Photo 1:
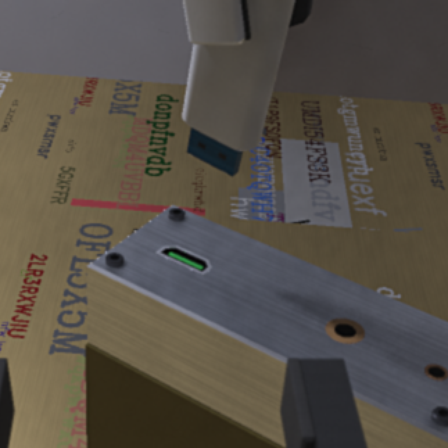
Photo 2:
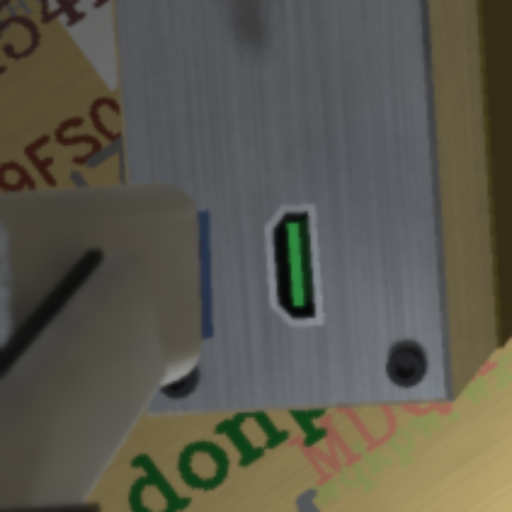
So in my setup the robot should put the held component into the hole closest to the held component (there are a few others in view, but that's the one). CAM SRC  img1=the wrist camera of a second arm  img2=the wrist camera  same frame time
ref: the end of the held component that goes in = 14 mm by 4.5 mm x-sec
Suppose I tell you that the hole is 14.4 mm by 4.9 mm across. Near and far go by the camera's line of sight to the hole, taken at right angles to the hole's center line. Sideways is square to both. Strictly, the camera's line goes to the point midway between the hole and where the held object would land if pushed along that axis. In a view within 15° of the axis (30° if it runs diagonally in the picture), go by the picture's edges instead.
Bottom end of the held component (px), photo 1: [214, 161]
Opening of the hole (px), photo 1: [185, 258]
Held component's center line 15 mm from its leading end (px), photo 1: [224, 109]
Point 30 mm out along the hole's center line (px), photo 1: [194, 161]
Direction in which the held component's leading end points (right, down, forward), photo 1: [-0.11, 0.63, 0.77]
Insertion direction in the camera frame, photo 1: [-0.04, 0.72, 0.69]
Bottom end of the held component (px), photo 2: [191, 274]
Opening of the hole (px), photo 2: [293, 265]
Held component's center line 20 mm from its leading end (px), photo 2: [116, 292]
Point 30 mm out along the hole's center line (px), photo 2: [201, 321]
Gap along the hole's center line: 32.4 mm
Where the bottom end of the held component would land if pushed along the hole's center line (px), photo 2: [292, 221]
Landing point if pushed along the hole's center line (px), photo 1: [202, 266]

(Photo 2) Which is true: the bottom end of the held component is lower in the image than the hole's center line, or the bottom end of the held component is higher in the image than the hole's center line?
Higher

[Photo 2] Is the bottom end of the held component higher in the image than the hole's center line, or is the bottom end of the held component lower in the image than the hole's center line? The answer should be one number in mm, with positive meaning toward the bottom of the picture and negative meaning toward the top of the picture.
-5.2

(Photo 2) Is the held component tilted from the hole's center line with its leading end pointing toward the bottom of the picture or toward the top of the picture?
Down

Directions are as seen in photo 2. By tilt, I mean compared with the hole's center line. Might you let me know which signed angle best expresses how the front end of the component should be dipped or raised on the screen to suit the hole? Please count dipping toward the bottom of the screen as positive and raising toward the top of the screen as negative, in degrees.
-5°

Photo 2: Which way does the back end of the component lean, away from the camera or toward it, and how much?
Toward the camera, 6 degrees.

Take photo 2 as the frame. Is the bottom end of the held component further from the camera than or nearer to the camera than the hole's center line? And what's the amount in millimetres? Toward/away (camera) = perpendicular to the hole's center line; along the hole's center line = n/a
3.0 mm nearer

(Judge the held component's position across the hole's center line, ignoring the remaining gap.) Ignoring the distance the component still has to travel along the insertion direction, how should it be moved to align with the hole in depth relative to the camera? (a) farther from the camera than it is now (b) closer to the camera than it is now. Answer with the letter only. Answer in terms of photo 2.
a

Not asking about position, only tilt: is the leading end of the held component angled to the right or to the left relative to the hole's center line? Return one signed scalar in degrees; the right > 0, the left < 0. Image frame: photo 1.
-4
